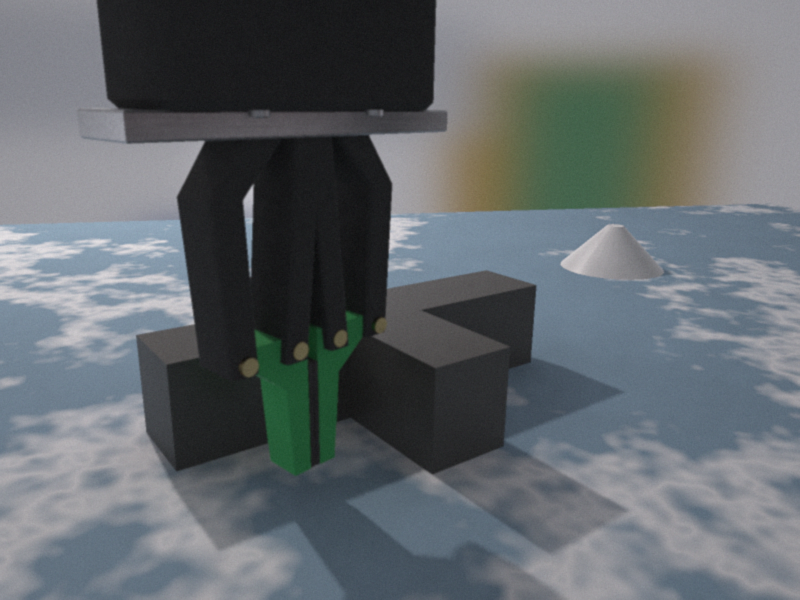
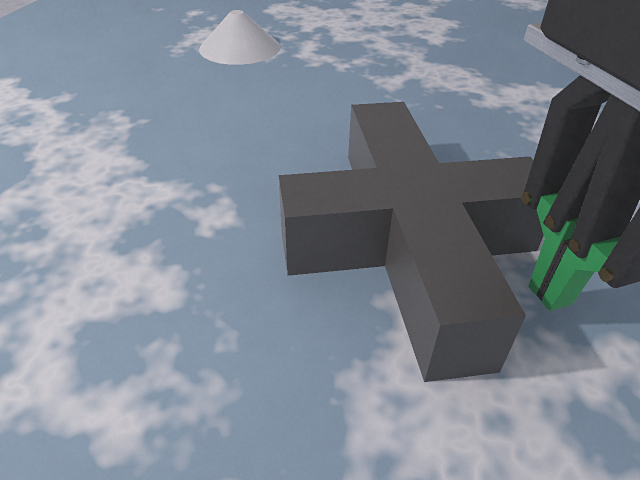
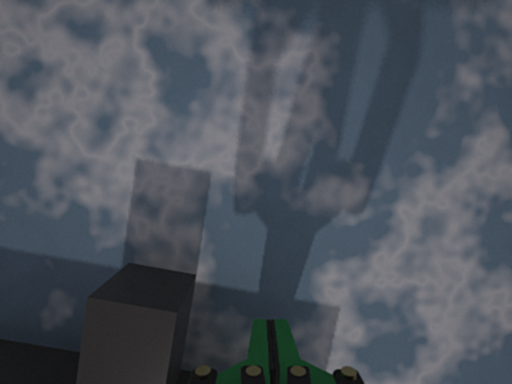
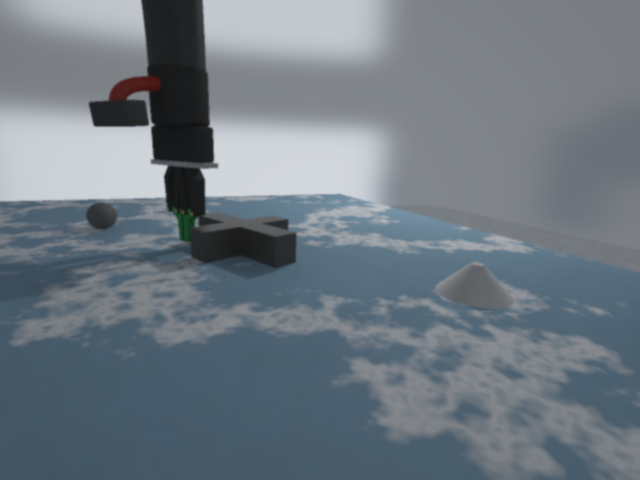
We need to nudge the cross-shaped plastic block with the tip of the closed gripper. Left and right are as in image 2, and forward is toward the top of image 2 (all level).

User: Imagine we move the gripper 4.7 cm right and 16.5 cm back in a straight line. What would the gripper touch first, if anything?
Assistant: The ball
